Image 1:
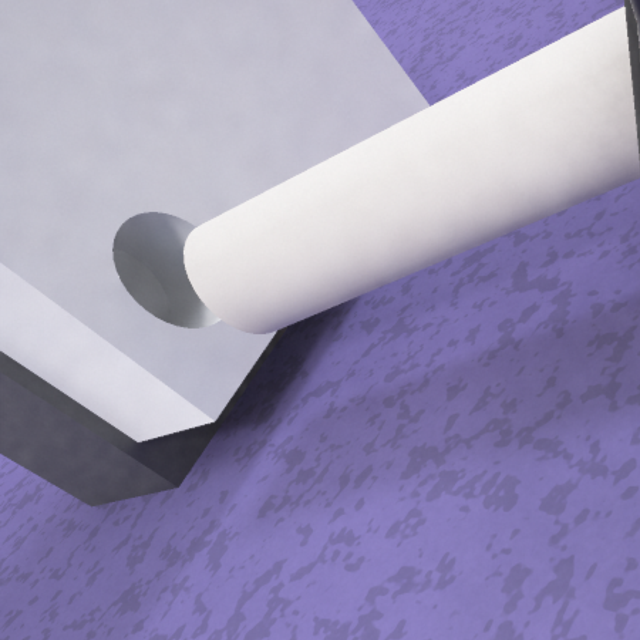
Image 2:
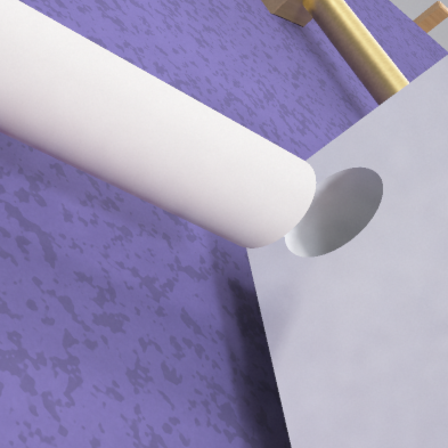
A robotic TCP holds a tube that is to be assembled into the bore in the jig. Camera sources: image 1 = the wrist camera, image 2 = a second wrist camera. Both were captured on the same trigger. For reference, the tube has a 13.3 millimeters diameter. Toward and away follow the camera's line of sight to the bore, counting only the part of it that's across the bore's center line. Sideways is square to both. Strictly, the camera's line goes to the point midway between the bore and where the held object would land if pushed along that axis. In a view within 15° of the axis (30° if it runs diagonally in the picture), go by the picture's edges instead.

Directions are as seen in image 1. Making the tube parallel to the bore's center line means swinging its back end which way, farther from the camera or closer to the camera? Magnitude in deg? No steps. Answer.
Closer, 6 degrees
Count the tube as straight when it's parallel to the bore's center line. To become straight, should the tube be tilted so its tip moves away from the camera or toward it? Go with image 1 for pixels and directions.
It should be tilted so its tip moves away from the camera.
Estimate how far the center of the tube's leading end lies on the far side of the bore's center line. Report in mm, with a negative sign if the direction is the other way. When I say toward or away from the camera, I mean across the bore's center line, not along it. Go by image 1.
1.0
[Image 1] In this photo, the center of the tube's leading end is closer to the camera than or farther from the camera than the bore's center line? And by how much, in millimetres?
Farther, 1.0 mm
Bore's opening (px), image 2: (330, 212)
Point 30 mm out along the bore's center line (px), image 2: (169, 110)
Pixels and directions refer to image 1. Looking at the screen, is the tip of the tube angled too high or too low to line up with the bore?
Too low
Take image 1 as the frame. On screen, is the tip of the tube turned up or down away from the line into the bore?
down
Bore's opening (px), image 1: (177, 271)
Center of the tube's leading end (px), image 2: (268, 203)
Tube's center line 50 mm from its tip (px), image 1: (595, 113)
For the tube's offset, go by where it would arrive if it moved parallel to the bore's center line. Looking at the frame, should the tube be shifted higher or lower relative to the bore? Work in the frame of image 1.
Higher
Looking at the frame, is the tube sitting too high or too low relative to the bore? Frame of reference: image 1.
Too low
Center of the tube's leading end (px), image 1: (240, 279)
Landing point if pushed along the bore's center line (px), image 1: (202, 294)
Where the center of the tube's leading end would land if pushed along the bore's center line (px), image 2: (306, 227)
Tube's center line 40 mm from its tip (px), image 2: (40, 86)
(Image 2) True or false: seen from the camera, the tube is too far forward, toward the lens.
False
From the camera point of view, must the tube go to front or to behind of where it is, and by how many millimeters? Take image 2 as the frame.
To front, 1.6 mm
